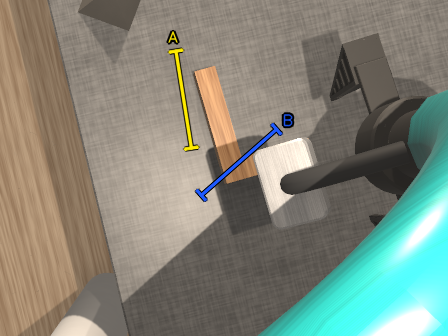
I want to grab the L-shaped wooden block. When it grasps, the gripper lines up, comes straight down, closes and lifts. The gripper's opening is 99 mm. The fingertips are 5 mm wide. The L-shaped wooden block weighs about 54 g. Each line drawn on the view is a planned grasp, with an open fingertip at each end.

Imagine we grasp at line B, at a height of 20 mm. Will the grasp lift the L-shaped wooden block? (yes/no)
yes
